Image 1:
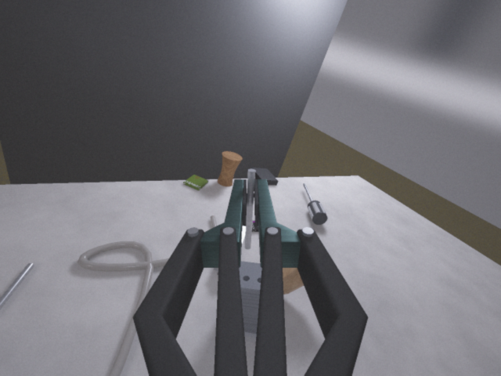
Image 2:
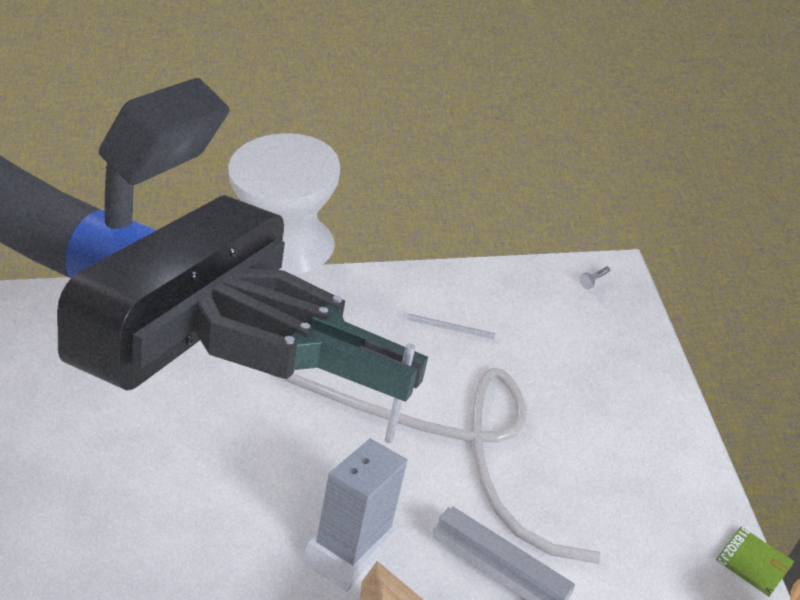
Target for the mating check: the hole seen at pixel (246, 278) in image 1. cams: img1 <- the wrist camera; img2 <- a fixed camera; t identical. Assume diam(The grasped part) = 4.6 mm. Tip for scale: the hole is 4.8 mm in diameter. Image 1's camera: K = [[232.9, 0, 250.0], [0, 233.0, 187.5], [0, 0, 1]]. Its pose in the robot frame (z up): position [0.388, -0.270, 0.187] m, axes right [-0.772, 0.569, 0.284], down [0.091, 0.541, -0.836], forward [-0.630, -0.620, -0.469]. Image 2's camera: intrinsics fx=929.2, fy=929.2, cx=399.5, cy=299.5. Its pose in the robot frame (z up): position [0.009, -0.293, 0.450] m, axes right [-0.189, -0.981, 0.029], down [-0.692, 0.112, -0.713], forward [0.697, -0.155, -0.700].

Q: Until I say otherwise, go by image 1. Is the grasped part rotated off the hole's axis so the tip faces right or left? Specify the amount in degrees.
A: left, 1°
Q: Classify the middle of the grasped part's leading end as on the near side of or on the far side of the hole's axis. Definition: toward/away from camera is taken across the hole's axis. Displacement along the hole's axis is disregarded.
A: far side
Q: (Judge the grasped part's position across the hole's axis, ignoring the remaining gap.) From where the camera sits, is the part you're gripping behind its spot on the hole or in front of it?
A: Behind
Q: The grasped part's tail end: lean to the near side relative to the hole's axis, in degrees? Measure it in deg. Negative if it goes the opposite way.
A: -1
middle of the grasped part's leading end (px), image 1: (247, 247)
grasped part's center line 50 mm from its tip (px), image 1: (250, 184)
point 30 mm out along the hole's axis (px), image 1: (246, 245)
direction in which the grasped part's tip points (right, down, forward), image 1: [-0.05, 0.90, 0.44]
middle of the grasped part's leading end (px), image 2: (388, 440)
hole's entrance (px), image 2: (364, 460)
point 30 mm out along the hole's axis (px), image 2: (374, 415)
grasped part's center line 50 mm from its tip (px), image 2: (406, 362)
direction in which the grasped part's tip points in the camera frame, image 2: [-0.18, 0.82, 0.54]
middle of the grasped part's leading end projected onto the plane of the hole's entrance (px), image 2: (382, 469)
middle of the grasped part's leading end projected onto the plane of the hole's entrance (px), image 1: (247, 267)
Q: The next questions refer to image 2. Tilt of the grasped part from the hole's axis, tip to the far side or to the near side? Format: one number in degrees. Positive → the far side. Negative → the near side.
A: 2
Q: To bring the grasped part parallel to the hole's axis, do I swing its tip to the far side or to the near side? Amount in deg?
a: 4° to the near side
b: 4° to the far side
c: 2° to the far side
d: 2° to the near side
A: d
